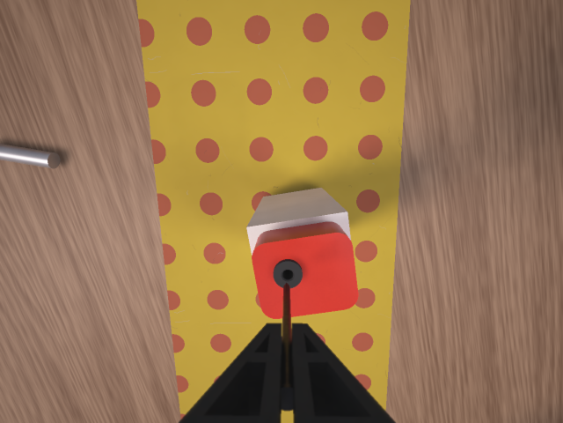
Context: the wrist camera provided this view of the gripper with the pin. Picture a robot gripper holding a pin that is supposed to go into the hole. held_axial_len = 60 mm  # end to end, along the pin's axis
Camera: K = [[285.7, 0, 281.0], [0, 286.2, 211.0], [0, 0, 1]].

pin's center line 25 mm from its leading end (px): (286, 314)

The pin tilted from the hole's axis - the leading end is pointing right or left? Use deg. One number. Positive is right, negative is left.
0
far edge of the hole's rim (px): (287, 280)
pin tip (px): (286, 283)
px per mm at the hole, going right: 2.1
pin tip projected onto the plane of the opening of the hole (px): (286, 271)

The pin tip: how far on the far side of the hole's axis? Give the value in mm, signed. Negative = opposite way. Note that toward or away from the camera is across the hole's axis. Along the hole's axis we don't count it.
-2

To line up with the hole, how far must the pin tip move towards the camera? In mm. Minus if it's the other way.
-2
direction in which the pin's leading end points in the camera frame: [0.02, -0.20, 0.98]
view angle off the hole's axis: 24°
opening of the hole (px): (287, 275)
